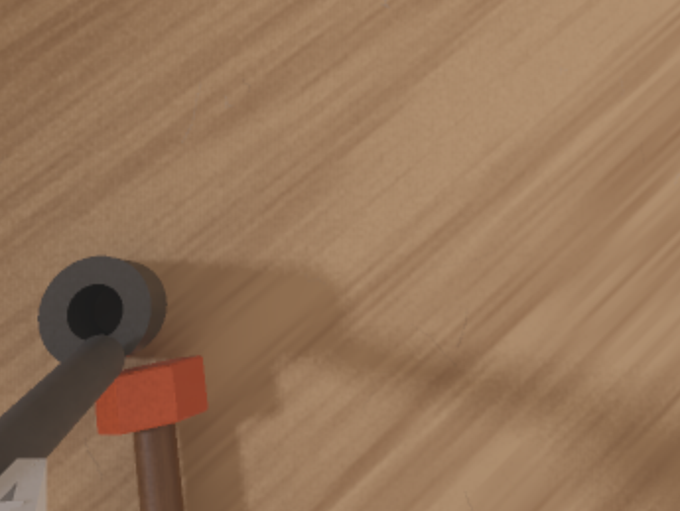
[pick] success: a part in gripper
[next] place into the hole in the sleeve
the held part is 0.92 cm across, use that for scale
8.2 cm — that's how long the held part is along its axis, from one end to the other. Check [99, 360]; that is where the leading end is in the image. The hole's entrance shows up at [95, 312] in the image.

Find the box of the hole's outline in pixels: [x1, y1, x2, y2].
[66, 283, 122, 341]
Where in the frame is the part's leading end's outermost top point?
[101, 334]
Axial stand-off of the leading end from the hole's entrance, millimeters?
Hard to tell when looking along the axis: about 0 to 24 mm. A side view would settle it.
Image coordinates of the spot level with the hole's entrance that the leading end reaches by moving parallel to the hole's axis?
[104, 358]
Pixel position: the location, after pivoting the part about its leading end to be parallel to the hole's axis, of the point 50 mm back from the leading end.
[51, 382]
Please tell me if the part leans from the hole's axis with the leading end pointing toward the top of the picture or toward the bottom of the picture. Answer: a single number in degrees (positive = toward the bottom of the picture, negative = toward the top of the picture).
-10.3
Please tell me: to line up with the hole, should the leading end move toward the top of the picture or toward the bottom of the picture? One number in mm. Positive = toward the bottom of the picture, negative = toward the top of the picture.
-8.4
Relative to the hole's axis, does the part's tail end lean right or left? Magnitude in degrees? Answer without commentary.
Left, 5.3 degrees
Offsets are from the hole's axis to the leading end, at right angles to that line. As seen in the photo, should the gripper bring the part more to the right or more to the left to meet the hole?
It should bring it more to the left.
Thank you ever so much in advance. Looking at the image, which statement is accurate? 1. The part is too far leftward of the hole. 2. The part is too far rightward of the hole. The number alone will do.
2
